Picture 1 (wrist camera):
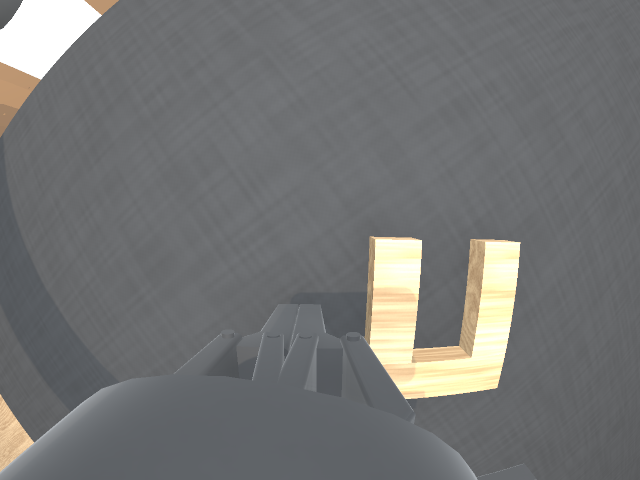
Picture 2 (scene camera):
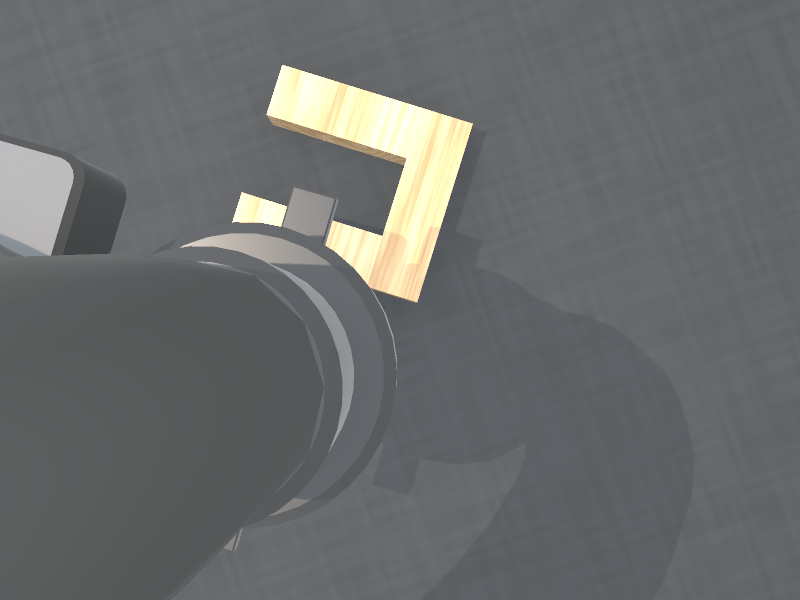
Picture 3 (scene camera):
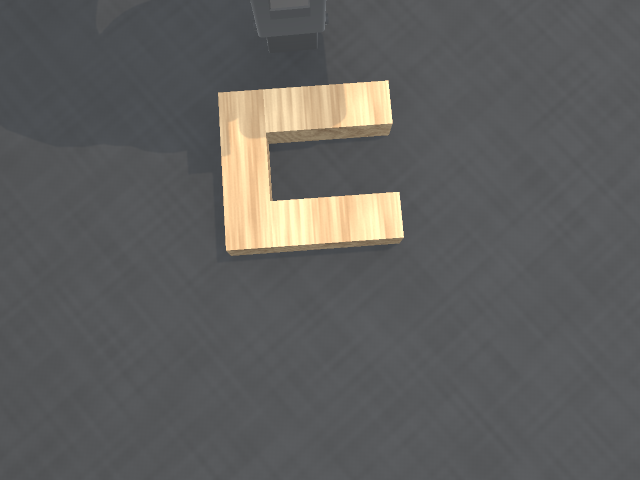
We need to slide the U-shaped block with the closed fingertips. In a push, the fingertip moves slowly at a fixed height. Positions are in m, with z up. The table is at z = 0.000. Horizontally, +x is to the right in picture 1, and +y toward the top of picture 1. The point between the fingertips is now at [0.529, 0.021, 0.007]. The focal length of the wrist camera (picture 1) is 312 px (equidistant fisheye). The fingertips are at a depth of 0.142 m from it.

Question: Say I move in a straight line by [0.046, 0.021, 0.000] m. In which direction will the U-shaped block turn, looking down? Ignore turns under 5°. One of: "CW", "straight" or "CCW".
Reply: CW
